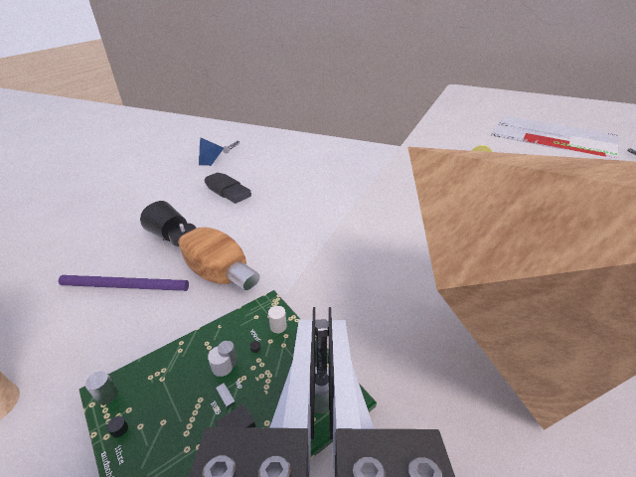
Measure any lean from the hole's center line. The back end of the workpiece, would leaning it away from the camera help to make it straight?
No

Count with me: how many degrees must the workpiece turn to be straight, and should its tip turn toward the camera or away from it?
15 degrees, away from the camera.

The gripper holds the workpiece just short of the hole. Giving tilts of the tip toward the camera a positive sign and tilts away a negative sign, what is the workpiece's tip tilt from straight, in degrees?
+15°

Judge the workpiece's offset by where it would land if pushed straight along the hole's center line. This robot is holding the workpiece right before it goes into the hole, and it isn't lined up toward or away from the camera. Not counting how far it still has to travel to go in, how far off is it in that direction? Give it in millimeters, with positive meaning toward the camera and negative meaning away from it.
+1.2 mm

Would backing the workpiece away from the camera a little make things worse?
No

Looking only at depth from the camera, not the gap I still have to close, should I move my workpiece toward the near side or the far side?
Toward the far side.
